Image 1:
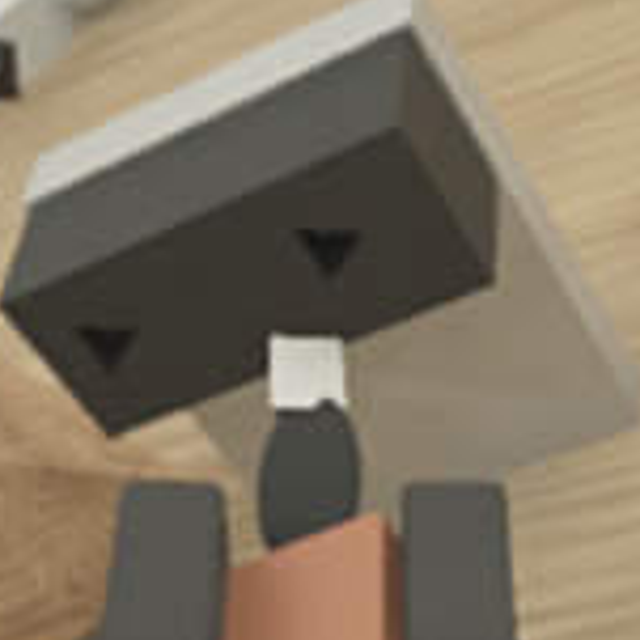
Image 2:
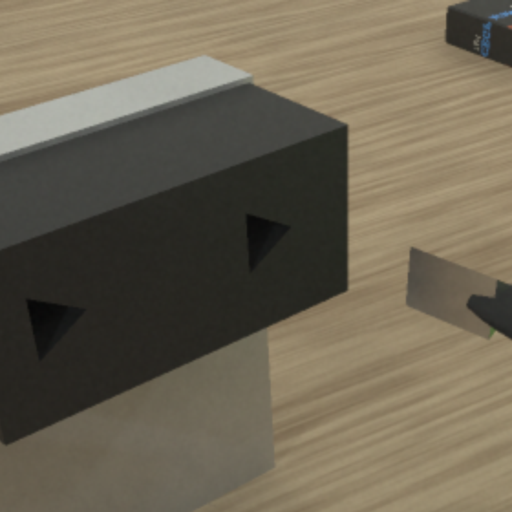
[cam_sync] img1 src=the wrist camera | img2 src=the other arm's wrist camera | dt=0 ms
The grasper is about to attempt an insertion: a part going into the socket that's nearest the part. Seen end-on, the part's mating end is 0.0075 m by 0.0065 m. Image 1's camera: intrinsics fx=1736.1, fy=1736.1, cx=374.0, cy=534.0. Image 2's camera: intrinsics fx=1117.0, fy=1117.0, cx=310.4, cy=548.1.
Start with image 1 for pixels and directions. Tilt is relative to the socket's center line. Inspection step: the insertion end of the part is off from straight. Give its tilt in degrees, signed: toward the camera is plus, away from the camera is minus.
-5°
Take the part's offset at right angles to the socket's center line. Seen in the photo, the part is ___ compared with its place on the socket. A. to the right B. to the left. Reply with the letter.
B
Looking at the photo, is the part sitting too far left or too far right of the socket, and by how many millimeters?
Too far left, 1.1 mm
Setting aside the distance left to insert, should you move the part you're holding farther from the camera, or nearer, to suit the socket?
Farther
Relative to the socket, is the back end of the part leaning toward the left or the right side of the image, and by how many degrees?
Toward the right side, 6 degrees
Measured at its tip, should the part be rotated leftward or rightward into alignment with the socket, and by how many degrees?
Rightward, 6°
